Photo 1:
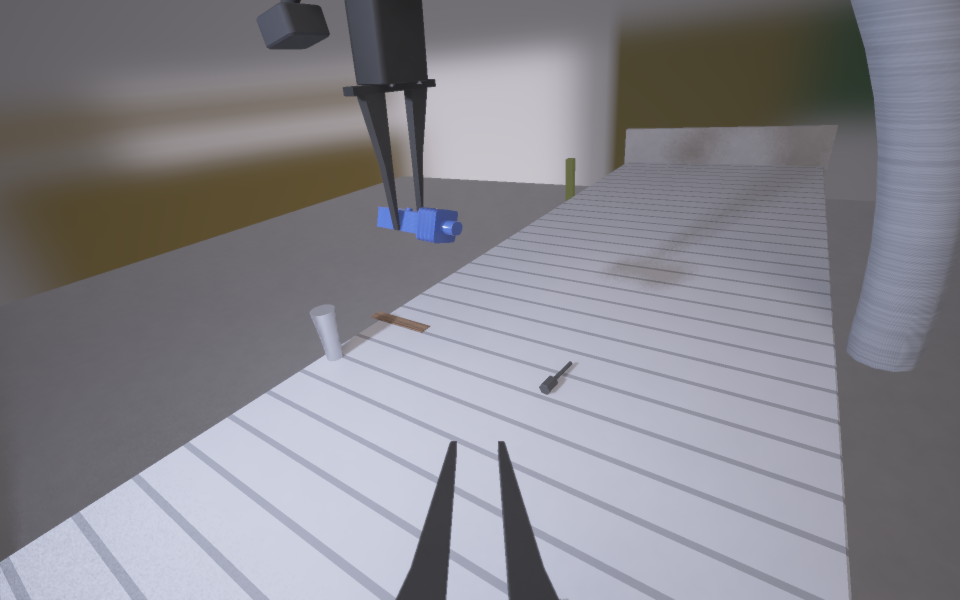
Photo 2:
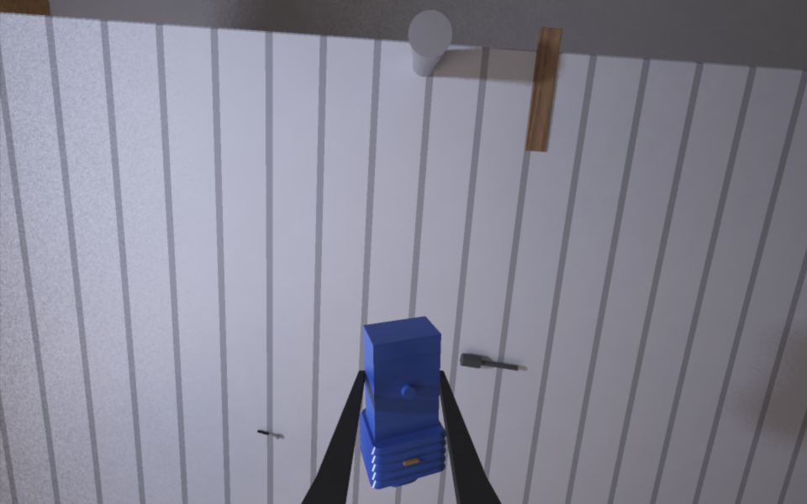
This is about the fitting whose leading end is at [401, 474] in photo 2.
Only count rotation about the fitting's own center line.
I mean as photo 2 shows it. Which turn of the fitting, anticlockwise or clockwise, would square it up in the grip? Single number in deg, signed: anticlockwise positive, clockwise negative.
-18

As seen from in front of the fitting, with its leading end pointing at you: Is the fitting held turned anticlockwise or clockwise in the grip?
clockwise

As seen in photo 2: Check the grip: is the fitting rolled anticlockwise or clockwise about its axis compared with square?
anticlockwise

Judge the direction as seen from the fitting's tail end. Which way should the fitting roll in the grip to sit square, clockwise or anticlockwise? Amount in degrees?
18 degrees clockwise
